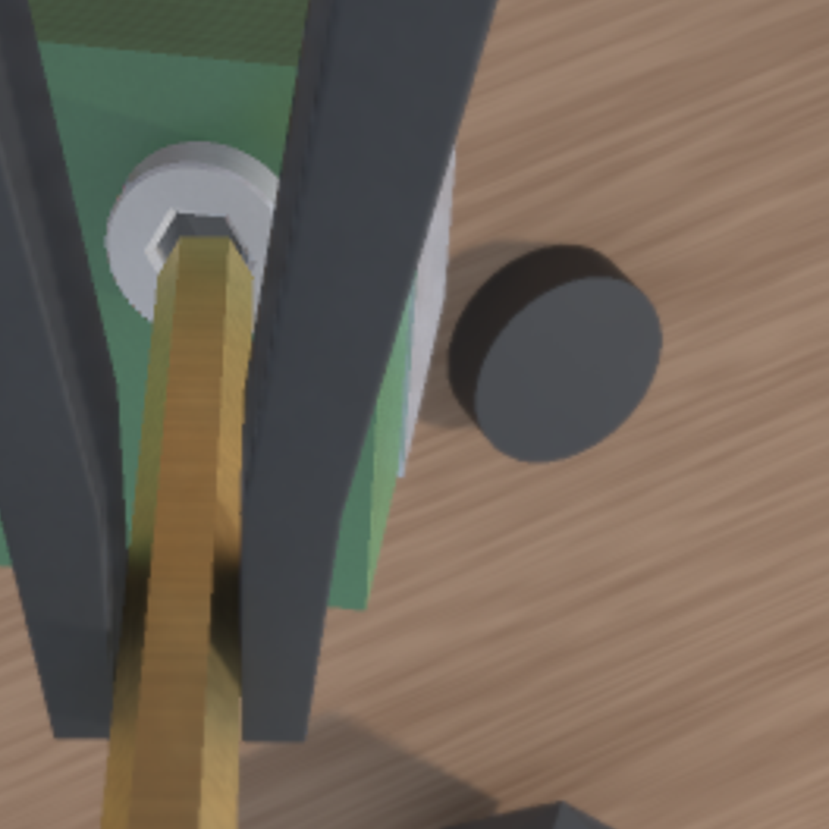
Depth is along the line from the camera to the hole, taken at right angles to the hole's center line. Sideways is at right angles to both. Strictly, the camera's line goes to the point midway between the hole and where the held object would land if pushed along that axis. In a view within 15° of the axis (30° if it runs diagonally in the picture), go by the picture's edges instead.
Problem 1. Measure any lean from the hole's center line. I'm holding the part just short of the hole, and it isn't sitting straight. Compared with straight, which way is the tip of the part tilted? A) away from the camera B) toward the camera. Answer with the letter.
A

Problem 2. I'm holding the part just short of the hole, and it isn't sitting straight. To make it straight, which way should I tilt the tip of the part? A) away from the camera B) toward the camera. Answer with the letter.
B

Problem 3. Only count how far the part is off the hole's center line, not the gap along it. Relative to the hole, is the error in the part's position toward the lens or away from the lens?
Toward the lens

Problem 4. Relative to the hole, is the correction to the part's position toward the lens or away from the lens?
Away from the lens

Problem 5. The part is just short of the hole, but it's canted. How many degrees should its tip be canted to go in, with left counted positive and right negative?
-9°

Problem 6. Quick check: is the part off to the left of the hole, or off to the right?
It's off to the right.

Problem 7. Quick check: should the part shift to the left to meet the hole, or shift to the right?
It should shift to the left.

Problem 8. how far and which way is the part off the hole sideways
1.1 mm right
